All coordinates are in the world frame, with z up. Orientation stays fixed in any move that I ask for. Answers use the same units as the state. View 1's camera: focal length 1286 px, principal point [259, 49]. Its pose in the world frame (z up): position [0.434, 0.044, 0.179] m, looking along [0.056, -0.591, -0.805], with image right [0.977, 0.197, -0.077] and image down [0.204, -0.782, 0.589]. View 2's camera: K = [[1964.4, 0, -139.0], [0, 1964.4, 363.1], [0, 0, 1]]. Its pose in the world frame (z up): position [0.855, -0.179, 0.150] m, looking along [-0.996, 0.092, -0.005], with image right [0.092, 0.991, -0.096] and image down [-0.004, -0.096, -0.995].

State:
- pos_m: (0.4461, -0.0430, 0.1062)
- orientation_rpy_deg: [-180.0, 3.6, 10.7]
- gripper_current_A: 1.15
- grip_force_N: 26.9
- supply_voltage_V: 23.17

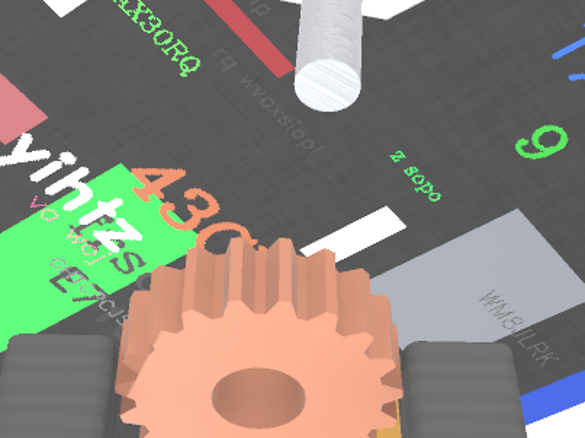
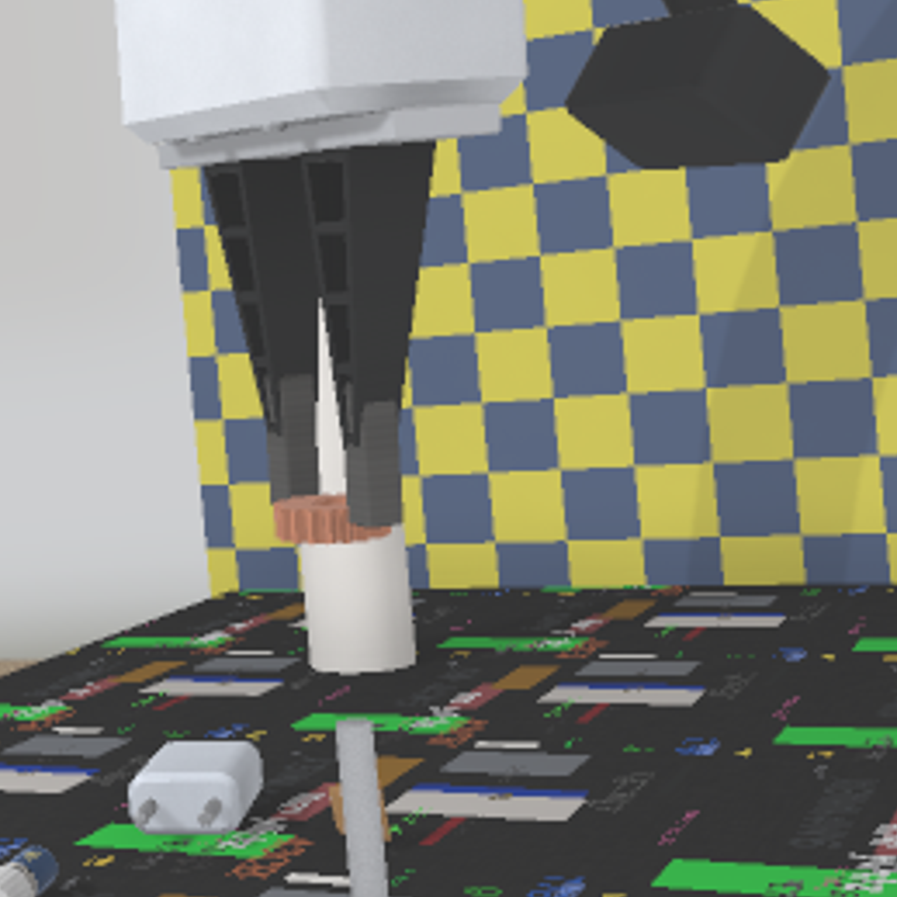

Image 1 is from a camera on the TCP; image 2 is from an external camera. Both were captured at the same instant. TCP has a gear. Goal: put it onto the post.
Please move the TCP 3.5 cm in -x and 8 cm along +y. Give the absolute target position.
(0.4111, 0.0370, 0.1062)
